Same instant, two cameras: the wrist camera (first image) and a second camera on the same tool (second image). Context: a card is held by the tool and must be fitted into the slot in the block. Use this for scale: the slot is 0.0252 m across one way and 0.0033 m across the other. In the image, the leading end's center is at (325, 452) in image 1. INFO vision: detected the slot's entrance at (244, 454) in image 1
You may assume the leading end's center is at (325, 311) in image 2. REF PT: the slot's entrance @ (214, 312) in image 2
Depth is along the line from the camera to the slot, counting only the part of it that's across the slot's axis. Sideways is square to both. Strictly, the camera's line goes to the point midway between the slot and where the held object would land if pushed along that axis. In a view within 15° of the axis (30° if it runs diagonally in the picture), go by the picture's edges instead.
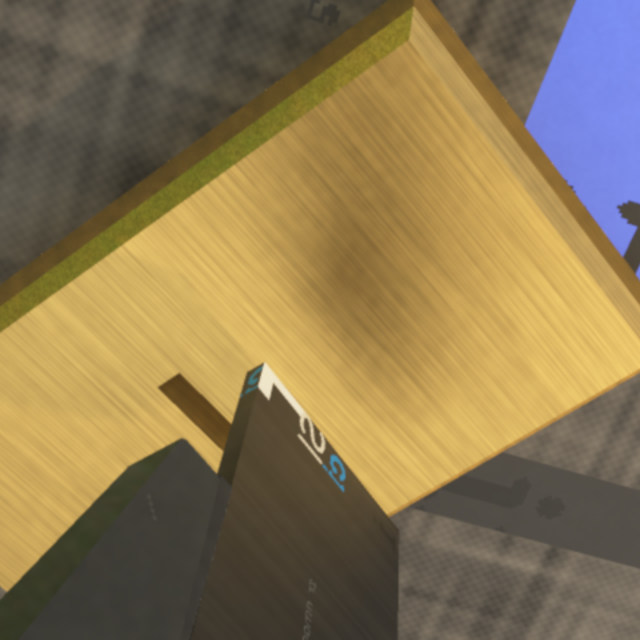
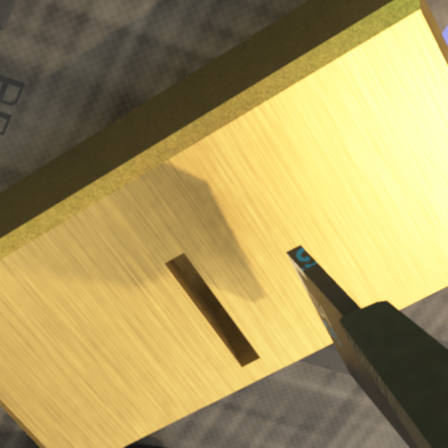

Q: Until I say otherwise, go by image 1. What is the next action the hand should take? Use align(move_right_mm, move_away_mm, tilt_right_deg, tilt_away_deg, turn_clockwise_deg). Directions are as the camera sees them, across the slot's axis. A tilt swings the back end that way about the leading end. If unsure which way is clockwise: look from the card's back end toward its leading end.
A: align(-8.4, 10.5, -1, 3, -5)
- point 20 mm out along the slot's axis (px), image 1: (201, 608)
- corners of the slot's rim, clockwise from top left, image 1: (156, 387), (179, 372), (325, 516), (303, 529)
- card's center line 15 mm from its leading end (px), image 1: (310, 570)
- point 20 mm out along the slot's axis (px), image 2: (274, 424)
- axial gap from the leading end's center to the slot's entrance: 9.0 mm
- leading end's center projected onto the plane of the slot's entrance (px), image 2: (292, 268)
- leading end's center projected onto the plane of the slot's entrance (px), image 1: (335, 394)
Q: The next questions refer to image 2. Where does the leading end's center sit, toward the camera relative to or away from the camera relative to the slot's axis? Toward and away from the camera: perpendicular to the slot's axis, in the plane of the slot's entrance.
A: toward
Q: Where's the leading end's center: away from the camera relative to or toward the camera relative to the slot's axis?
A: toward
